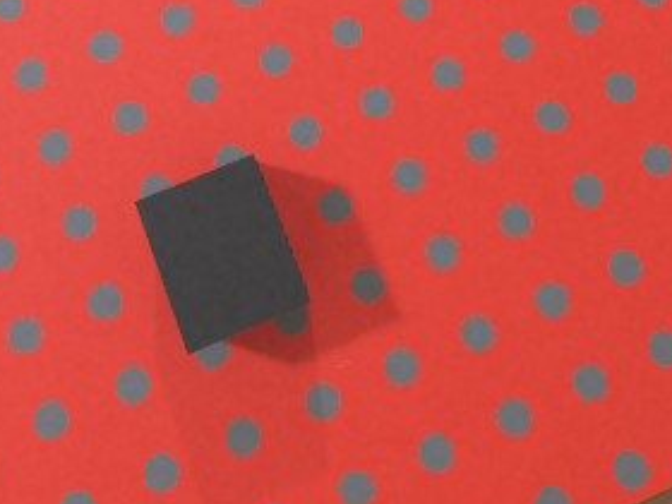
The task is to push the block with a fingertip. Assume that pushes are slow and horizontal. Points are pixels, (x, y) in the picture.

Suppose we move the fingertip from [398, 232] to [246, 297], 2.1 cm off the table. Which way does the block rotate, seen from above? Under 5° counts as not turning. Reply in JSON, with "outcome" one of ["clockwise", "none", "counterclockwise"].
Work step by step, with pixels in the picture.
In the picture, it goes mostly left.
The center of mass is at [226, 248].
The push's line passes below the center of mass.
Pushing left, below the center of mass, turns it clockwise.
Answer: {"outcome": "clockwise"}
